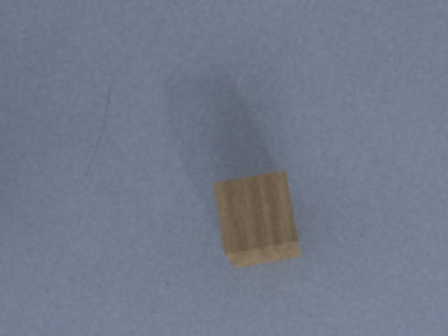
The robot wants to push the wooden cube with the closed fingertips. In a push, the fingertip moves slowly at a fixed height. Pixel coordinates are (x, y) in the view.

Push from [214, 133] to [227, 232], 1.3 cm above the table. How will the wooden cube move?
It slides, and turns counterclockwise by about 45° (seen from above).
